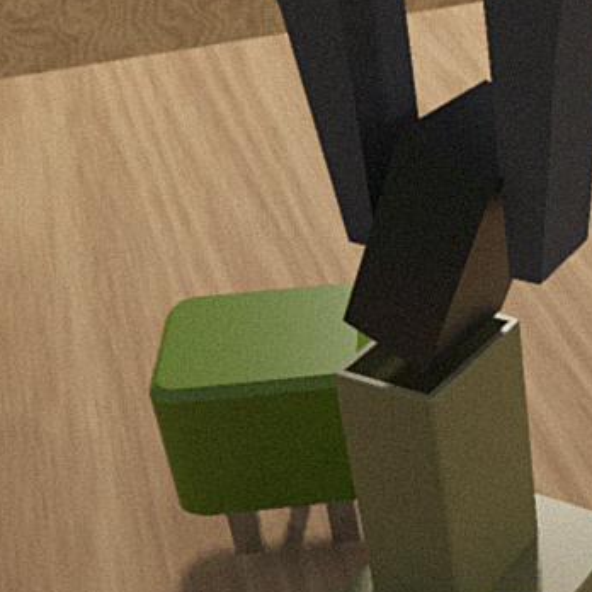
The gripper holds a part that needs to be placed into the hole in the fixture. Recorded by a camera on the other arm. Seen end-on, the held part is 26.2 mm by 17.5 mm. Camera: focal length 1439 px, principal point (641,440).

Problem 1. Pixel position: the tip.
(424,315)

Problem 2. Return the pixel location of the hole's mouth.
(428,345)

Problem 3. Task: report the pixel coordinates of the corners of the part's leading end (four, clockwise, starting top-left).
(342,320), (423,260), (501,310), (425,374)

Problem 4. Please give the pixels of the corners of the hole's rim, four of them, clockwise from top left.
(343,370), (429,299), (510,320), (428,395)

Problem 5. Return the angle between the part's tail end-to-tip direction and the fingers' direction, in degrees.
23

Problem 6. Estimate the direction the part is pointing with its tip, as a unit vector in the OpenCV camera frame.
[-0.36, 0.69, 0.63]

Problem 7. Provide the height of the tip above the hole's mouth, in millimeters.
6.3

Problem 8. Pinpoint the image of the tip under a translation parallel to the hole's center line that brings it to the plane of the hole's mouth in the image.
(428,345)

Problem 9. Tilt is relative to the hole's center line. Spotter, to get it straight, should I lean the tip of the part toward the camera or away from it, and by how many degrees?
Toward the camera, 11°

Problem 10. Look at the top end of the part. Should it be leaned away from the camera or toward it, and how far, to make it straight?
Away from the camera, 11 degrees

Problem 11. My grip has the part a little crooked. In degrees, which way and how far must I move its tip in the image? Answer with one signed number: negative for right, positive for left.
-21°

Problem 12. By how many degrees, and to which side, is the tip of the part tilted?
21° to the left

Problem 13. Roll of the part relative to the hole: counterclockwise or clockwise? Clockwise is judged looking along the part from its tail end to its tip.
counterclockwise

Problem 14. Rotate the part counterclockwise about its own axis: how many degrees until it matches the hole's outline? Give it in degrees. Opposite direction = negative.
-2

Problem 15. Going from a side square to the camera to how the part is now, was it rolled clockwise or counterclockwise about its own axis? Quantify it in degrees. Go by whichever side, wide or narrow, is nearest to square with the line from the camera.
21° clockwise
